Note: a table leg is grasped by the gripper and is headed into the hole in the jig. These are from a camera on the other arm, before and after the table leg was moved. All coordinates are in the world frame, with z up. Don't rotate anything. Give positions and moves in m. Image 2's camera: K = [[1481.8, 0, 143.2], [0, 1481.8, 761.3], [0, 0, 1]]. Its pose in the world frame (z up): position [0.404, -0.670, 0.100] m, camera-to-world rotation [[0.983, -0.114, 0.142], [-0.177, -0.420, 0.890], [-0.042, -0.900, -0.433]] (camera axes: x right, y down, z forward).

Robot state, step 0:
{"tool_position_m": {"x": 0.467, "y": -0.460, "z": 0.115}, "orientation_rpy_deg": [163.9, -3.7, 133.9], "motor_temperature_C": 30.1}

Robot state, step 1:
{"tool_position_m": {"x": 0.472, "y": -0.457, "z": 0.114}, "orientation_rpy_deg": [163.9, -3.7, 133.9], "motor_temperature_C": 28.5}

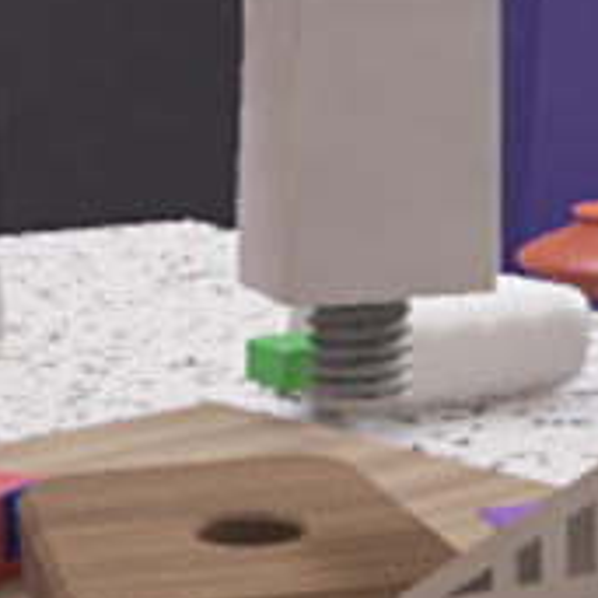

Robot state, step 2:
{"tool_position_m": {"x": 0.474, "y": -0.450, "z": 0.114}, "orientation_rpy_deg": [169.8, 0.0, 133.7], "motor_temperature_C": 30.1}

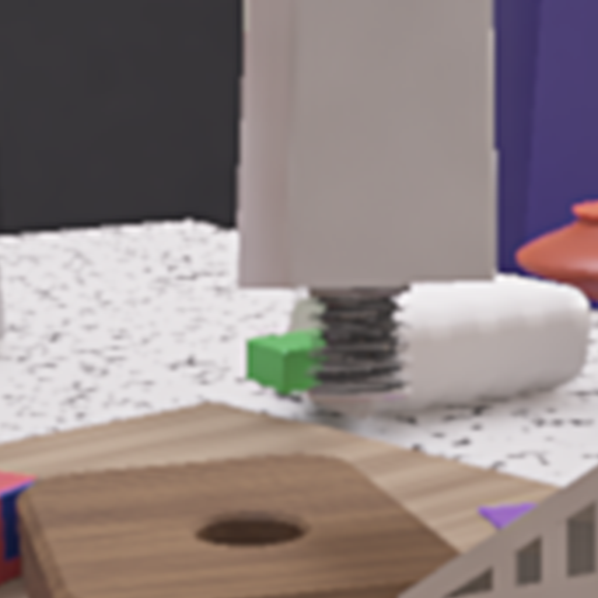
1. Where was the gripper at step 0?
{"x": 0.467, "y": -0.460, "z": 0.115}
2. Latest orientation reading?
[169.8, 0.0, 133.7]
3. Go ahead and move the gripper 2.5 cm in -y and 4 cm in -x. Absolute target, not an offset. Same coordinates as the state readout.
{"x": 0.434, "y": -0.475, "z": 0.114}
